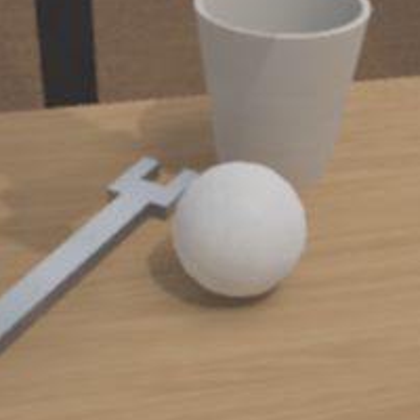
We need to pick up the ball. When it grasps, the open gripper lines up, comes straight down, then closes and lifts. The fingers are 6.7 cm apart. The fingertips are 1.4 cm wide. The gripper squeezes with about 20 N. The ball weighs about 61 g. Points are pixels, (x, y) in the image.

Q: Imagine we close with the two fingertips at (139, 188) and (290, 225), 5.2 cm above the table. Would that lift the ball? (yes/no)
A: no
